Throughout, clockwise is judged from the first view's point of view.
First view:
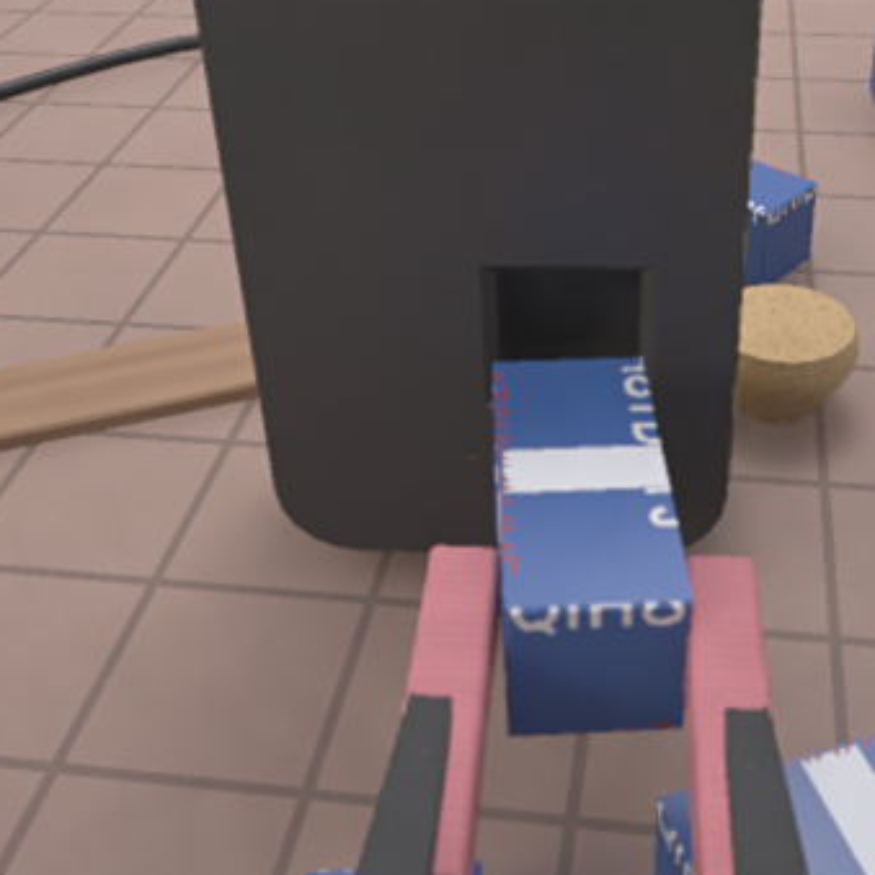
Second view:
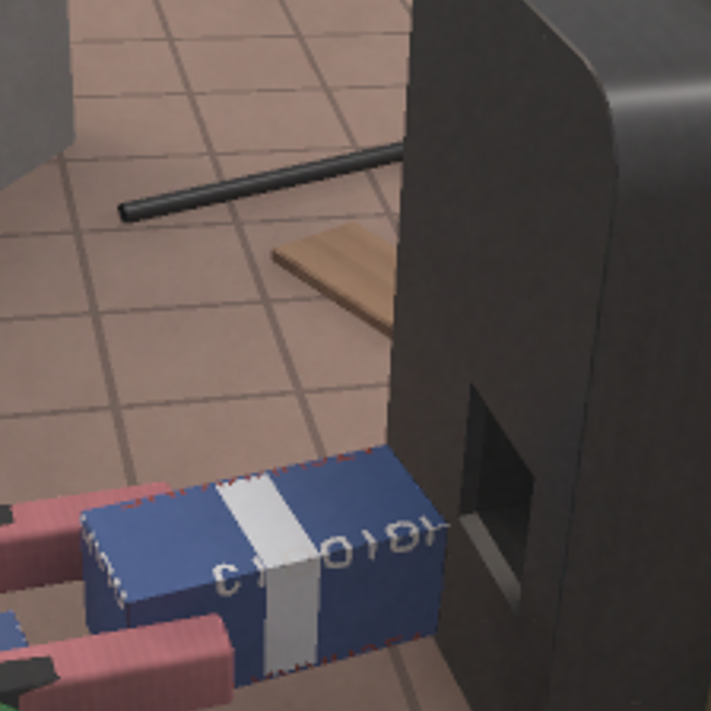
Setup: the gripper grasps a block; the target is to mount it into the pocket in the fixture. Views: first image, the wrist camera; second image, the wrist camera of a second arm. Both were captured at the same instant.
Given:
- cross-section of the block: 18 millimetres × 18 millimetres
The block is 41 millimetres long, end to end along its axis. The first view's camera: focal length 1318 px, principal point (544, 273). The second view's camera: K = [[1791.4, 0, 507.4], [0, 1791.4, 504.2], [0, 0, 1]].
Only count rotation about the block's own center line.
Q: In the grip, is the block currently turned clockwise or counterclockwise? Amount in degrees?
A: 0 deg
